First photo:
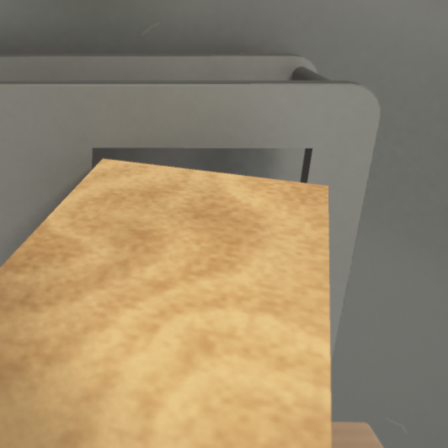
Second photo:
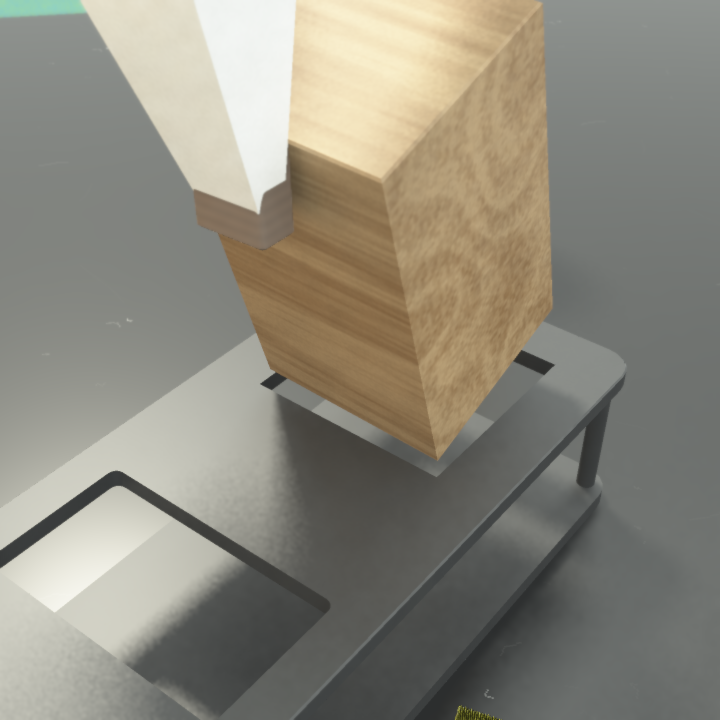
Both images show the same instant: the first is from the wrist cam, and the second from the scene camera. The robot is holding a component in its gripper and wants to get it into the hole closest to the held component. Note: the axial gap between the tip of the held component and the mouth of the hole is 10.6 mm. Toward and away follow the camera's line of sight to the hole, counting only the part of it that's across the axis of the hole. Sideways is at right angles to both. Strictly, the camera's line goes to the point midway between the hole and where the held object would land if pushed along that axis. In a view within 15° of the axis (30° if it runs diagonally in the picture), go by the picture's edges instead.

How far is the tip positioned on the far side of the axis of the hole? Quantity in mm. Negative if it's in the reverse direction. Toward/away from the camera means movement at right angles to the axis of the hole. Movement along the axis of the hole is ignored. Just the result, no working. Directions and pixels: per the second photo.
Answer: -0.2
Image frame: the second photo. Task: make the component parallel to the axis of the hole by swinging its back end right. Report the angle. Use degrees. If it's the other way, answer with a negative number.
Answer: +9
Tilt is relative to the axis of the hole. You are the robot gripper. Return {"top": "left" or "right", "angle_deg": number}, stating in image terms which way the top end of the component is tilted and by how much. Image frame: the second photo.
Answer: {"top": "left", "angle_deg": 9}
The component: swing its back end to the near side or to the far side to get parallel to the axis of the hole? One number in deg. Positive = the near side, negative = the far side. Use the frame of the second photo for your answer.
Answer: -18
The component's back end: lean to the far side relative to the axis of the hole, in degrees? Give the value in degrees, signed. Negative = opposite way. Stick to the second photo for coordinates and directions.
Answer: -18
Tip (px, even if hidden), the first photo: (200,266)
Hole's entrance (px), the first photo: (194,246)
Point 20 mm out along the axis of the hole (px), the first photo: (208,286)
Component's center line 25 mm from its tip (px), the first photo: (178,326)
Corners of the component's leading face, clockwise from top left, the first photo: (105,160), (325,186), (292,368), (104,327)
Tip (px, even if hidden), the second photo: (410,340)
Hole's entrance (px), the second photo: (409,374)
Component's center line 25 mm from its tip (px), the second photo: (397,274)
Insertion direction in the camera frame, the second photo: [-0.02, 0.79, 0.61]
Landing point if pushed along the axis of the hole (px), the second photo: (409,374)
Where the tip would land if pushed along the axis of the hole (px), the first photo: (193,246)
